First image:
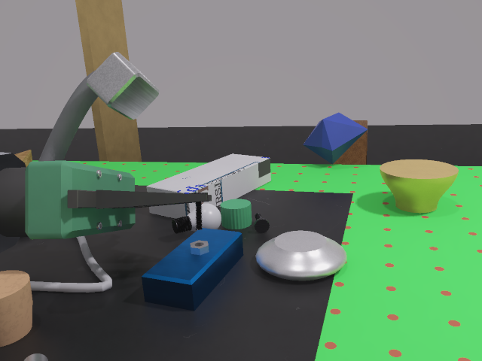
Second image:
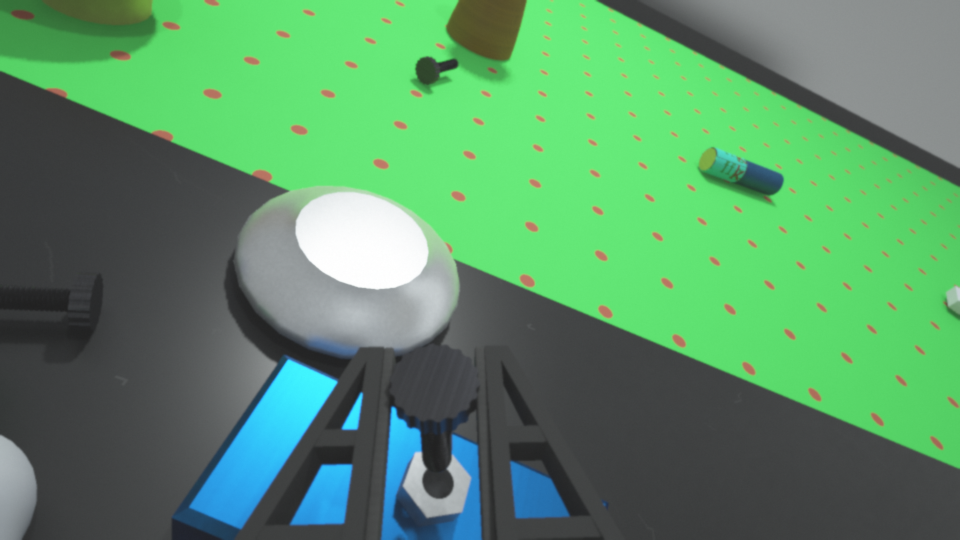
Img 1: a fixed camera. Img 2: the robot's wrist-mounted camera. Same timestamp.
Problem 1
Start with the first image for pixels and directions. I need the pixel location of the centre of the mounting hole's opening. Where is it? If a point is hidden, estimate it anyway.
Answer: [199, 244]
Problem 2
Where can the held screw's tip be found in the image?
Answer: [199, 229]
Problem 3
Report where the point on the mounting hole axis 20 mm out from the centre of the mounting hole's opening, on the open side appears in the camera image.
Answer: [196, 214]
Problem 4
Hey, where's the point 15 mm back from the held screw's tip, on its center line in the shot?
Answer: [198, 206]
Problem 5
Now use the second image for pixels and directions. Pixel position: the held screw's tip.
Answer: [437, 458]
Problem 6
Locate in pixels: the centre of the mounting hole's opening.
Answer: [438, 481]
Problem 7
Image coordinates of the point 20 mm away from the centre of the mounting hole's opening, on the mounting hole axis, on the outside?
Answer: [481, 430]
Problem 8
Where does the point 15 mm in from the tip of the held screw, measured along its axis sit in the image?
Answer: [435, 413]
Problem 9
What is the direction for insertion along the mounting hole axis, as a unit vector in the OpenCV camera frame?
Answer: [-0.38, 0.65, 0.65]
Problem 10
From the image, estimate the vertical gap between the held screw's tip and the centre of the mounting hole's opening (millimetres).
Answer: 9
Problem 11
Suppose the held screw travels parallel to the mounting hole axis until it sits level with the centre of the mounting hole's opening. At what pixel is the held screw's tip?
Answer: [420, 479]
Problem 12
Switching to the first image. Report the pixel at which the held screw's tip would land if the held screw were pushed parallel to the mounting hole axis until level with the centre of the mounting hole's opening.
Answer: [200, 242]
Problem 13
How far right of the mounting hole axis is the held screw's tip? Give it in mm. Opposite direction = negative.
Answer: +1
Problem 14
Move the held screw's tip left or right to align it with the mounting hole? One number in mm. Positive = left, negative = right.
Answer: +1
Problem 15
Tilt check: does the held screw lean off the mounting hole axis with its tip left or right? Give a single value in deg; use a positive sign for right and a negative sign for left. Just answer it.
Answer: -4
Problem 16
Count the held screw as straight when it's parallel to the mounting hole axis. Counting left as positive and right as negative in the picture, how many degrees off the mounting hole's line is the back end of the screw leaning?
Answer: -4°
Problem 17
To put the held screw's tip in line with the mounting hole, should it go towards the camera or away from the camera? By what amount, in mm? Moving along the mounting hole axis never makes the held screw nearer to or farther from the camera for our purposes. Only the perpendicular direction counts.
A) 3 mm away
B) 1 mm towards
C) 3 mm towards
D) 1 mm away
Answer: C
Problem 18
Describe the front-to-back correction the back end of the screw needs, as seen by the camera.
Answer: Leaning toward the camera
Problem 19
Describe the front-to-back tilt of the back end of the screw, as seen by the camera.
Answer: Leaning away from the camera
